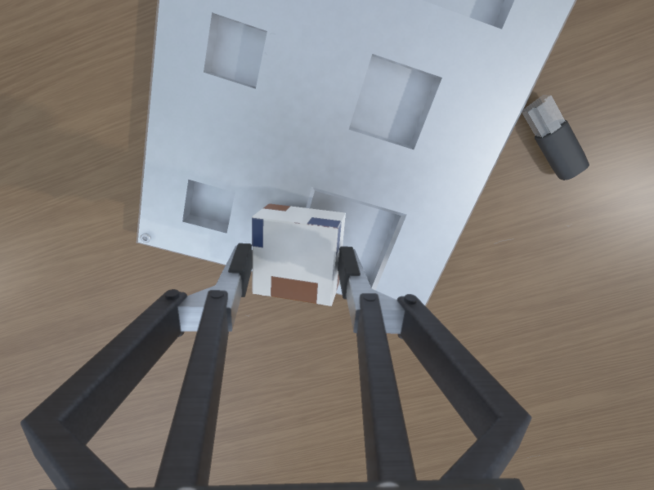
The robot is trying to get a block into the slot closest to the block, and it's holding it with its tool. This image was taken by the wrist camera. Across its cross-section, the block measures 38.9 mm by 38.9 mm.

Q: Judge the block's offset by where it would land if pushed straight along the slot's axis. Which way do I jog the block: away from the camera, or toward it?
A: away

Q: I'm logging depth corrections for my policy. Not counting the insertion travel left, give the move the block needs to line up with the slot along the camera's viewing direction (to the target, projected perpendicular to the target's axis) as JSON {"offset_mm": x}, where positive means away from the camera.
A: {"offset_mm": 2.1}

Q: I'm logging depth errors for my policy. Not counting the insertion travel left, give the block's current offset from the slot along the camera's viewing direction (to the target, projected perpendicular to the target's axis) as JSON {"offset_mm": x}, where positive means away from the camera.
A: {"offset_mm": -2.1}

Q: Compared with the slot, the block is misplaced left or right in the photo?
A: Left

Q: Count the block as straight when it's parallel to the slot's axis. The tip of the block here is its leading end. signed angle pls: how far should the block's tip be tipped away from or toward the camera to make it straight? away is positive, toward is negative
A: -3.2°

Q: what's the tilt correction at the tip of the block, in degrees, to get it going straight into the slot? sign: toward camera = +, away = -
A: +3.2°

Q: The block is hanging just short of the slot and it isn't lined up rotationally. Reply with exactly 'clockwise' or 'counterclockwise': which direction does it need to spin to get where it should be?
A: clockwise

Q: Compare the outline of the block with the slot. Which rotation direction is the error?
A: Counterclockwise

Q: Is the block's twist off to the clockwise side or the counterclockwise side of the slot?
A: counterclockwise

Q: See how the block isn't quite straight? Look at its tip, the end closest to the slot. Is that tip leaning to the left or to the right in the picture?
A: Right

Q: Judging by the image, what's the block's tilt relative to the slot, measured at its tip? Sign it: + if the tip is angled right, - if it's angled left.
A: 10.6°

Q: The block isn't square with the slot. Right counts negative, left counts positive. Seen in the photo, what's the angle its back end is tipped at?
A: 10.6°
